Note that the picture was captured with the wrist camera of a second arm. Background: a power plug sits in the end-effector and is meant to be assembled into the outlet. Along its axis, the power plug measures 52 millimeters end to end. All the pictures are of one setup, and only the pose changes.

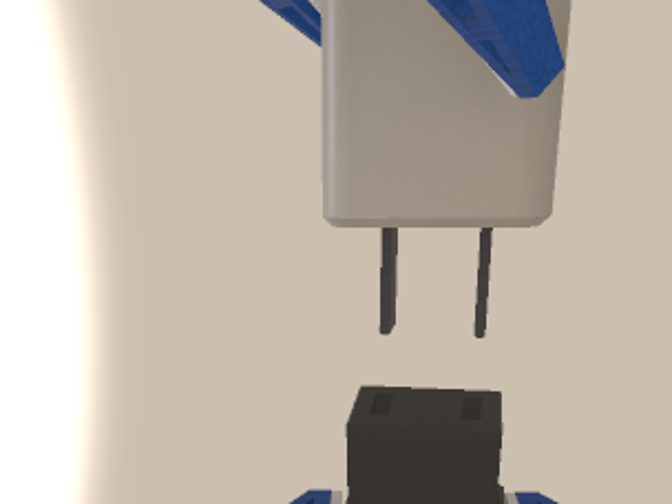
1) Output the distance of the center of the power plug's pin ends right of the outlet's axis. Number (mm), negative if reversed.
0.6
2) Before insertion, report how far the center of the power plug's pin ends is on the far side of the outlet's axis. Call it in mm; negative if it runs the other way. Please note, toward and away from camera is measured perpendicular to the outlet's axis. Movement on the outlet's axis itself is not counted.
2.8
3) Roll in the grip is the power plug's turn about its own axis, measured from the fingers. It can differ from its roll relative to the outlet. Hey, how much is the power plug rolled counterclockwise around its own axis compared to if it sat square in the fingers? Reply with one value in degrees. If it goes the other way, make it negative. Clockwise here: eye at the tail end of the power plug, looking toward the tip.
-28
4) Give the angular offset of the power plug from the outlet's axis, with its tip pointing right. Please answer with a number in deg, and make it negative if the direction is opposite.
-1
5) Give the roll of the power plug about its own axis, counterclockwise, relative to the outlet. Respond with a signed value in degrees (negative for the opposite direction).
0
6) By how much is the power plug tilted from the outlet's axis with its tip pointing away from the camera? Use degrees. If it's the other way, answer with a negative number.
-7
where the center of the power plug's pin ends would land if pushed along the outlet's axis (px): (430, 397)

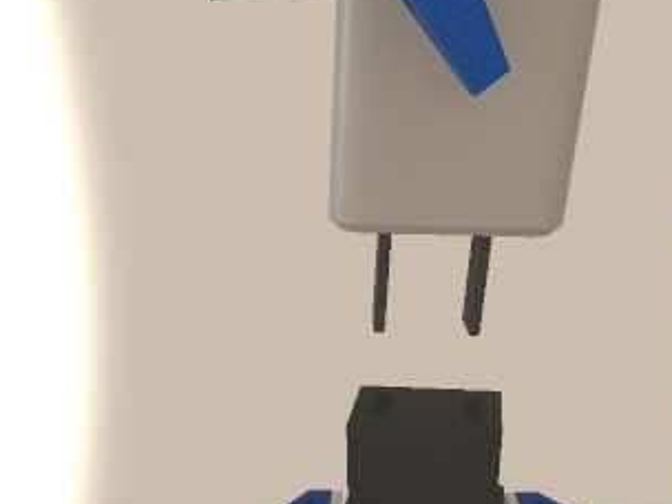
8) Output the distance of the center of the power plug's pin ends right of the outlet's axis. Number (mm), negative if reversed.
-0.6
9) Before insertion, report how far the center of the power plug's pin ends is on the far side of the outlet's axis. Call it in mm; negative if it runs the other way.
2.0
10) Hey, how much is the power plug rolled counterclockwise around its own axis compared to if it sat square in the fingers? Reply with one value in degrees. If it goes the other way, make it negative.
0
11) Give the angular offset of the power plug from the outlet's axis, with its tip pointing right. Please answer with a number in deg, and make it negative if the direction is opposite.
-4
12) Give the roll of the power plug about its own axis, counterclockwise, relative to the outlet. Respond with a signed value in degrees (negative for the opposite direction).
10
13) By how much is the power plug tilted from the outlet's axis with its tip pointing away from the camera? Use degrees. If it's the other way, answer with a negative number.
-2
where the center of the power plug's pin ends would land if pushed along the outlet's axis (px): (422, 399)

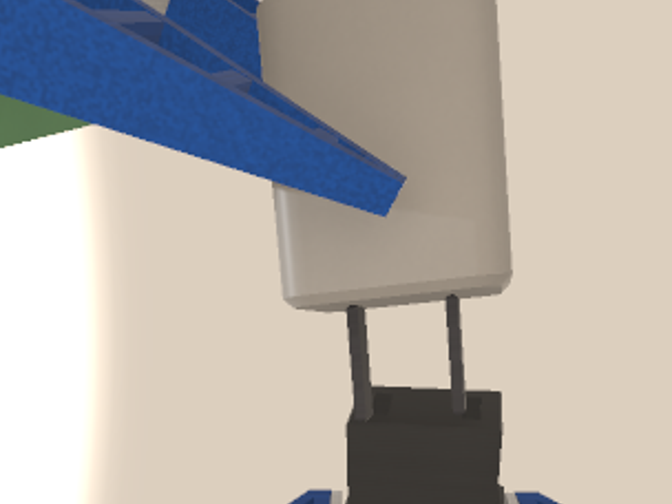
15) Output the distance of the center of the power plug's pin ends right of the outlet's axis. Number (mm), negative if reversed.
-2.0
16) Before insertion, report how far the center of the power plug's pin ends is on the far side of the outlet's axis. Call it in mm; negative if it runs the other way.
-7.5
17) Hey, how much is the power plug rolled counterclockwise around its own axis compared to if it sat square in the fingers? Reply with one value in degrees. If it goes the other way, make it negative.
1
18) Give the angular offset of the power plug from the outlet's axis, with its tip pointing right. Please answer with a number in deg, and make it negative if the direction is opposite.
6
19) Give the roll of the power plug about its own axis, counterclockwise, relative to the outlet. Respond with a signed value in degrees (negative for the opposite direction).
0
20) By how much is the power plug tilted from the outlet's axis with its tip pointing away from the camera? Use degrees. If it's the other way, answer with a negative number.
-21
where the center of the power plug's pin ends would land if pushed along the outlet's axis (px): (411, 428)
